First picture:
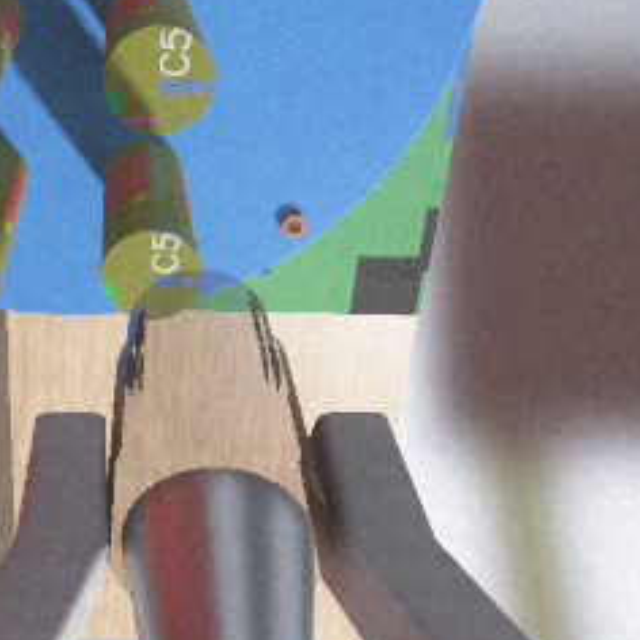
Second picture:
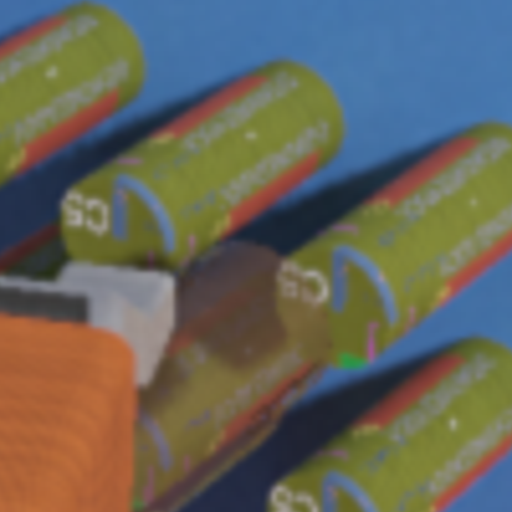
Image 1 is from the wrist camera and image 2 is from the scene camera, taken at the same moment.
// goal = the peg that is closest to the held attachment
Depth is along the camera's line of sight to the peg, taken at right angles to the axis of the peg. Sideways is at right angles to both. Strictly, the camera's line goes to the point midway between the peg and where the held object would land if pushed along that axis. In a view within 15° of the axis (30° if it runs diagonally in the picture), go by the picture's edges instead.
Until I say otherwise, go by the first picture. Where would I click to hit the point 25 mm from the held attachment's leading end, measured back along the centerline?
(205, 420)

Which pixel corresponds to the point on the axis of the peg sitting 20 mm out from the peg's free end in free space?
(155, 332)

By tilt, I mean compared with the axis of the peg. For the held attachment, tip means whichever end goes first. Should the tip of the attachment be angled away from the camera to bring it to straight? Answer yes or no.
no

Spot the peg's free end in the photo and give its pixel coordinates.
(151, 276)

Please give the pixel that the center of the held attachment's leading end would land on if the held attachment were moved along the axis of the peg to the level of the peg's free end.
(188, 276)

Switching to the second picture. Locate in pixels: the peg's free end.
(331, 308)

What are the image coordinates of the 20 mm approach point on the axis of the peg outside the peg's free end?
(259, 363)

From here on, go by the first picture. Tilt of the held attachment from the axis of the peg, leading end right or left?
Right

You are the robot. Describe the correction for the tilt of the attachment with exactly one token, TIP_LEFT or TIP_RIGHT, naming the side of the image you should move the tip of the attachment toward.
TIP_LEFT

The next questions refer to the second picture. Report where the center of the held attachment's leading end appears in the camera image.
(261, 318)

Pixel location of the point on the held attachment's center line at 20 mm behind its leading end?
(181, 379)

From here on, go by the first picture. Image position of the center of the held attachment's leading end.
(197, 331)

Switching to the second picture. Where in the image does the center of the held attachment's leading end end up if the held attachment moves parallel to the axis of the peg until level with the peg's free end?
(332, 264)
